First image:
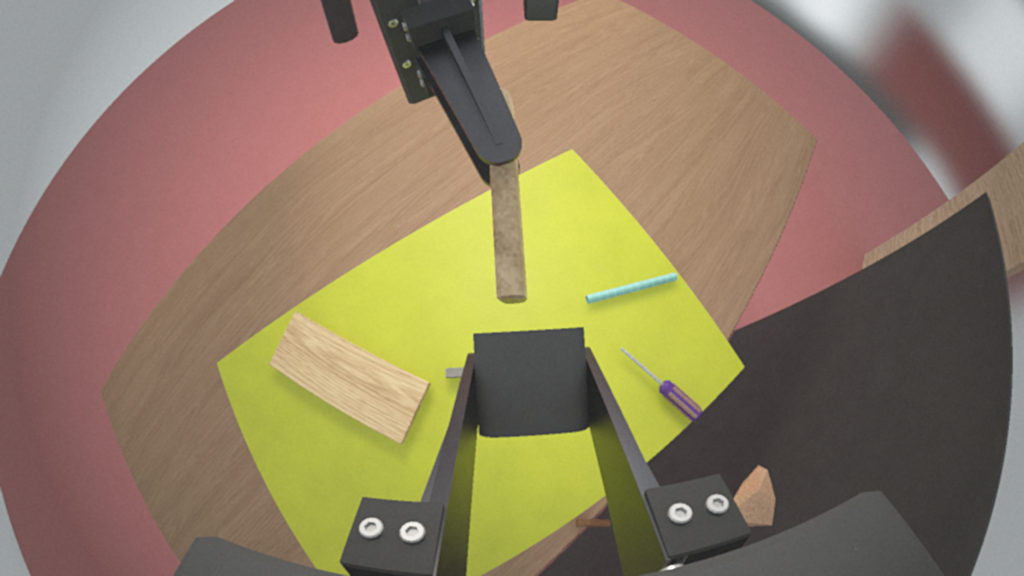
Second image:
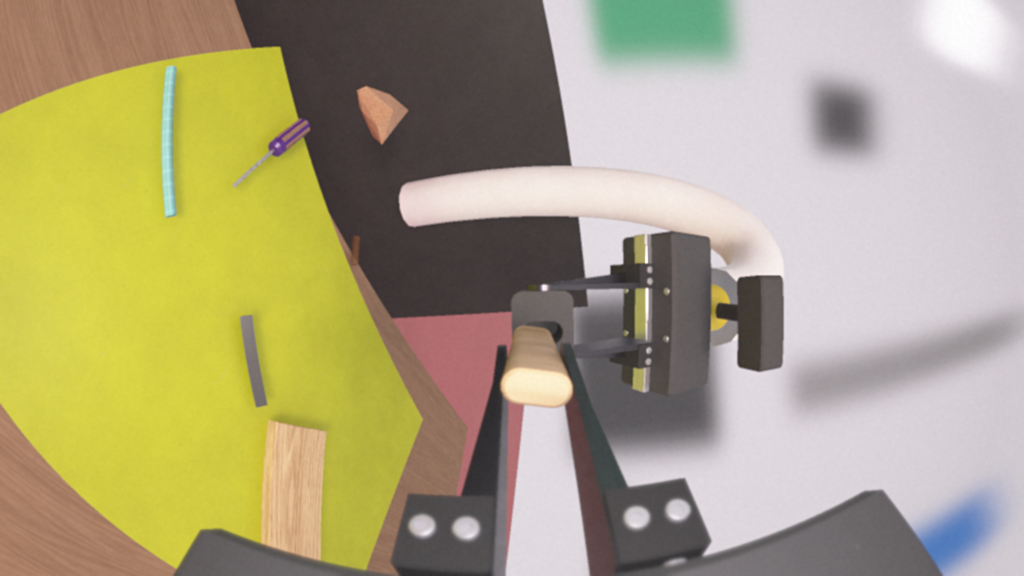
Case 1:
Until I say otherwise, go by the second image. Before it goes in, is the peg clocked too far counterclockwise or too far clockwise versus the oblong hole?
clockwise
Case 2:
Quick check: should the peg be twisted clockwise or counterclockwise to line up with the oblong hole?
counterclockwise
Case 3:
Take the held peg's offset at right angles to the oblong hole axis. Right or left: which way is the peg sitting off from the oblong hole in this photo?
left
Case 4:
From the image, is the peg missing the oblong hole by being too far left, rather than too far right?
Yes
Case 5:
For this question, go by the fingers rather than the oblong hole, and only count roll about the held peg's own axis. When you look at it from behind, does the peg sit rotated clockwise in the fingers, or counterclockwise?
clockwise
